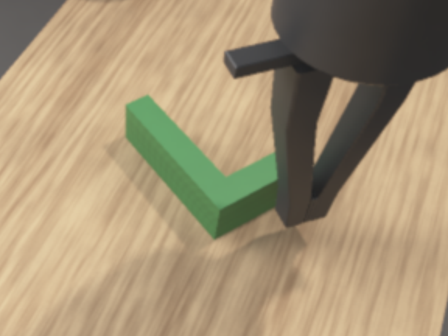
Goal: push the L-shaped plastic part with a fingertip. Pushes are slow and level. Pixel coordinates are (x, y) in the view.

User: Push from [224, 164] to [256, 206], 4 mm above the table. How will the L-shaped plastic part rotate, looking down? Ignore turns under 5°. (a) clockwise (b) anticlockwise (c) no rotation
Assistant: a
